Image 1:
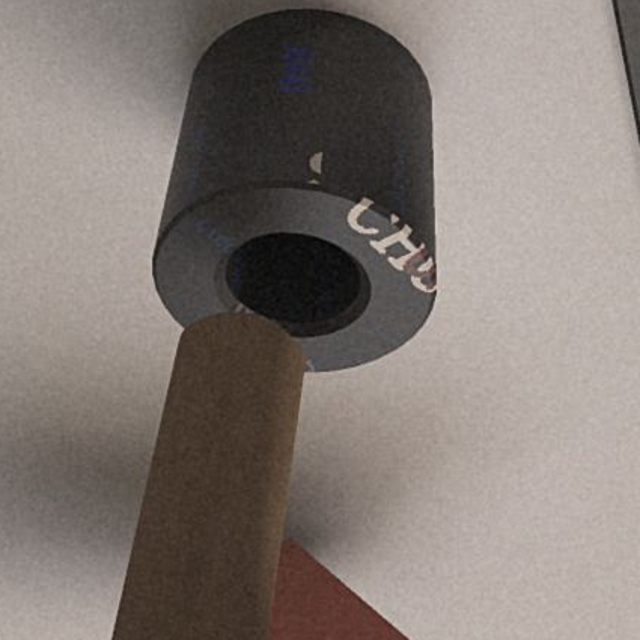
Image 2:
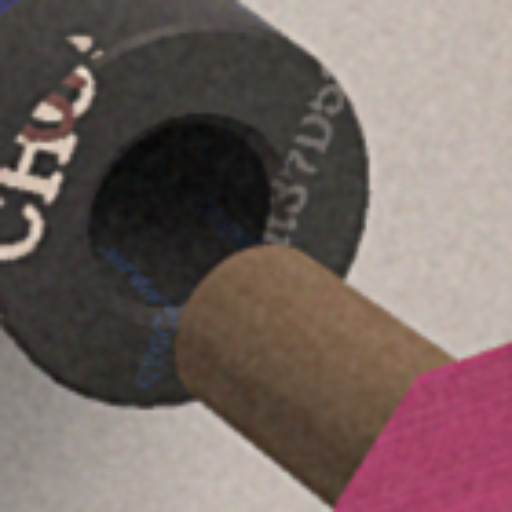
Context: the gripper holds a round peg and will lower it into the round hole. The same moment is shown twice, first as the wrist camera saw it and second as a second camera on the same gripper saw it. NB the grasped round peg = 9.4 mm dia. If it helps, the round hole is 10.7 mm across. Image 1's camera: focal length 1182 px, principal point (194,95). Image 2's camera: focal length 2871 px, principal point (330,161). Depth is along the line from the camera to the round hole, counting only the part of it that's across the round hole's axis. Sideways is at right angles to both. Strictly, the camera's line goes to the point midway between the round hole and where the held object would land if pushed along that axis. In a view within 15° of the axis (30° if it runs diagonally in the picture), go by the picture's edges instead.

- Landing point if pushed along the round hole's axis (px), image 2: (195,275)
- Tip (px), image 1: (244,340)
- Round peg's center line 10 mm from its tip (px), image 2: (346,398)
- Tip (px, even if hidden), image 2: (244,321)
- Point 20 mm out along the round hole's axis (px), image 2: (354,375)
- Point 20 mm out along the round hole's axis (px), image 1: (269,521)
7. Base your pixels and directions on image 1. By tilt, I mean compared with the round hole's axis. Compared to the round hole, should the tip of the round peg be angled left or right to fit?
Left.
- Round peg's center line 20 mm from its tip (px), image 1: (194,613)
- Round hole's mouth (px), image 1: (291,287)
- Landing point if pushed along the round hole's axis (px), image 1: (252,275)
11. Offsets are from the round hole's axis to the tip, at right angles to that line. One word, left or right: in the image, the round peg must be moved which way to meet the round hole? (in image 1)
right
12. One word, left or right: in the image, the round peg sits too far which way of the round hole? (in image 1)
left
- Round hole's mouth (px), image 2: (187,221)
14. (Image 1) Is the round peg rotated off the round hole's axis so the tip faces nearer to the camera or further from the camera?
Nearer
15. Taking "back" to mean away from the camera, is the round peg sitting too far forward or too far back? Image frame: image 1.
too far forward
